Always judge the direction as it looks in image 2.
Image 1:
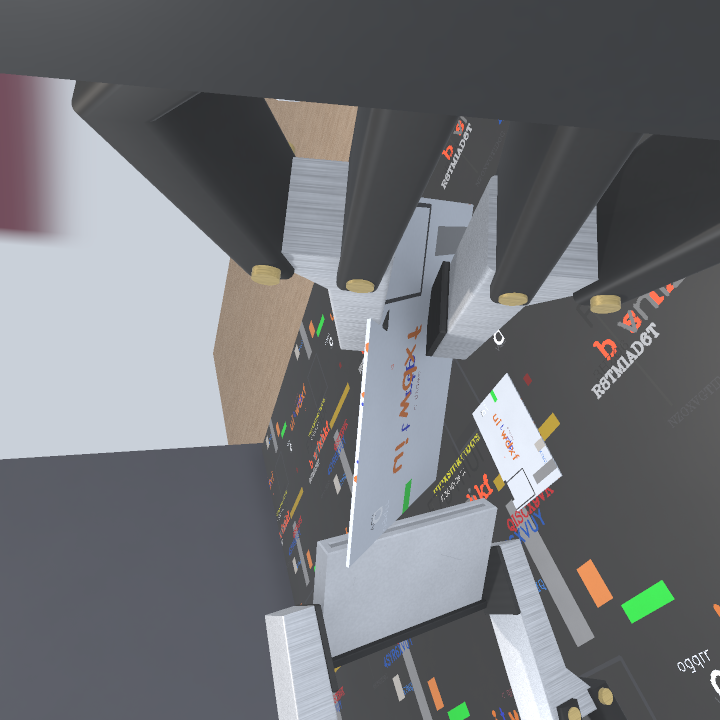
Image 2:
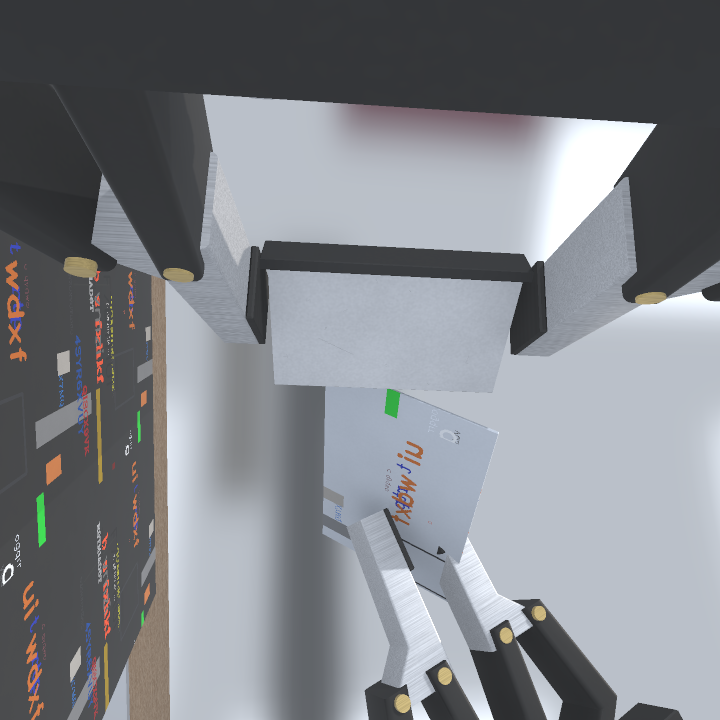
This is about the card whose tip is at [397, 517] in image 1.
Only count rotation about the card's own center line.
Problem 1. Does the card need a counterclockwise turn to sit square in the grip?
No
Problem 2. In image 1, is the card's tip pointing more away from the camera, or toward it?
Away
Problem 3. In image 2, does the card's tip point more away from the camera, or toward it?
Toward
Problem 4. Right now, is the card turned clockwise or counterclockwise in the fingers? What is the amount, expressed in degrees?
Counterclockwise, 30°
